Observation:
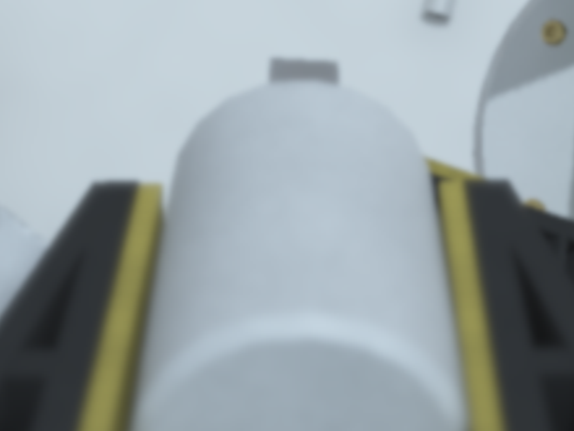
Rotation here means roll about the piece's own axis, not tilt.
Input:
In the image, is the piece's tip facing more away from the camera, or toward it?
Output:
away

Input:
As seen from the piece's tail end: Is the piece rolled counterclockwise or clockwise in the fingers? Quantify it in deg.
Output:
clockwise, 4.3°
